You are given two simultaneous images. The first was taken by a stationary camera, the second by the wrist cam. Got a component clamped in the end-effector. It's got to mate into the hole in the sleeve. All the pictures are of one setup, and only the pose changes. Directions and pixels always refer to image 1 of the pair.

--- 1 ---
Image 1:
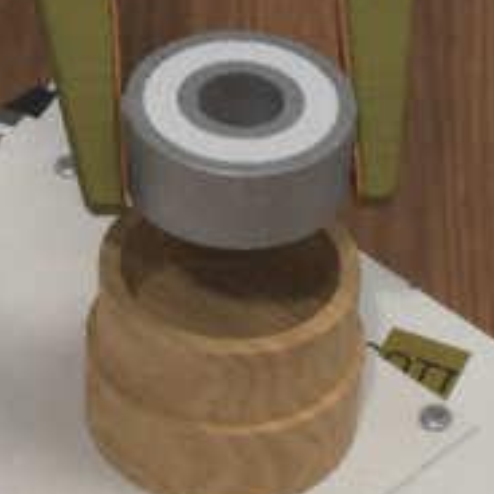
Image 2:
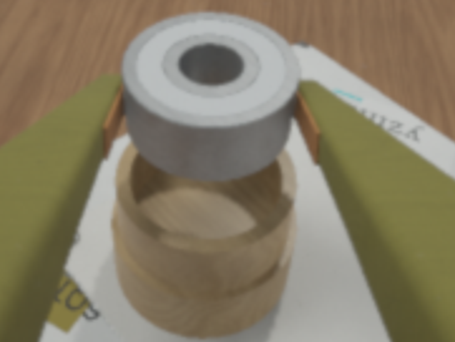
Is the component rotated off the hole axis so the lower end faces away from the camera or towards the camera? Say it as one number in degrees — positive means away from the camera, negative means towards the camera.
0
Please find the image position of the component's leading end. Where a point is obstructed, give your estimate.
(235, 173)
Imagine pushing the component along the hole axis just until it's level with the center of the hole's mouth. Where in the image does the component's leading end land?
(230, 263)
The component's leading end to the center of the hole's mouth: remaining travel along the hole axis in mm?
19.9 mm

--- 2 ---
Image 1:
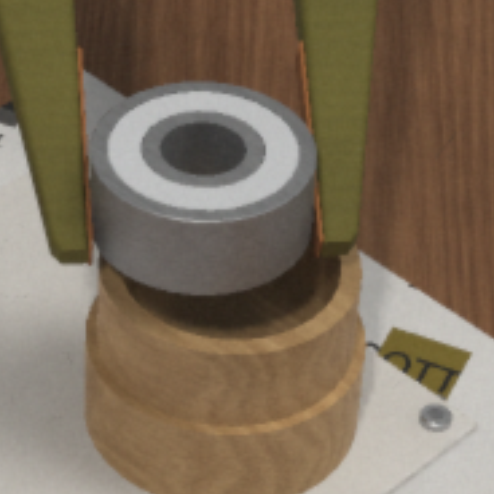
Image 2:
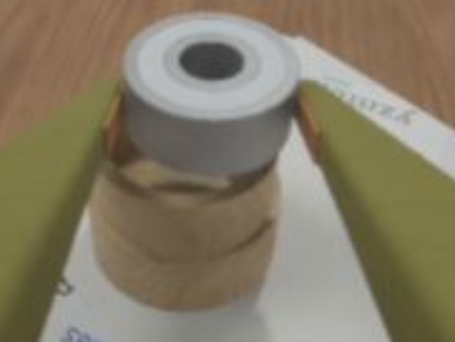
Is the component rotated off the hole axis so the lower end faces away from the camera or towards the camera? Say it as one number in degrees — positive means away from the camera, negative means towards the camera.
-1
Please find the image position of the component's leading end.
(200, 221)
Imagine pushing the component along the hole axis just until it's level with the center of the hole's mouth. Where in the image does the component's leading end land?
(198, 256)
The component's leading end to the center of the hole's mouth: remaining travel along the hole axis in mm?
7.8 mm

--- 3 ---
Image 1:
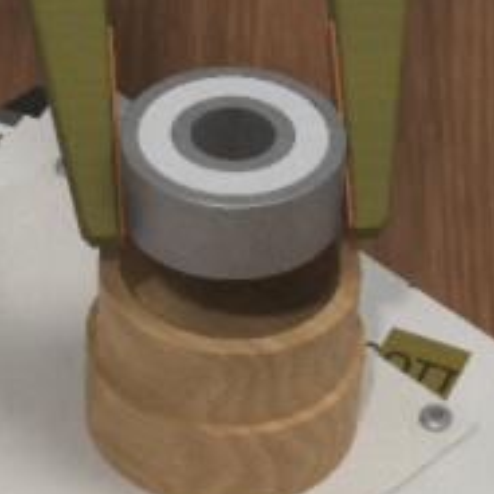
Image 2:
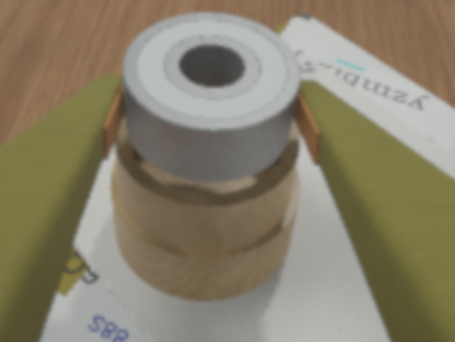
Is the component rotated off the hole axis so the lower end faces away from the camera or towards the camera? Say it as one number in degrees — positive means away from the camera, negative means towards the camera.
-1
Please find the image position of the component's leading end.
(230, 206)
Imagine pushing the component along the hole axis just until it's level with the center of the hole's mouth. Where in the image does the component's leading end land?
(227, 246)
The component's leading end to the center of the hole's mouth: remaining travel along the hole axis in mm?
9.1 mm
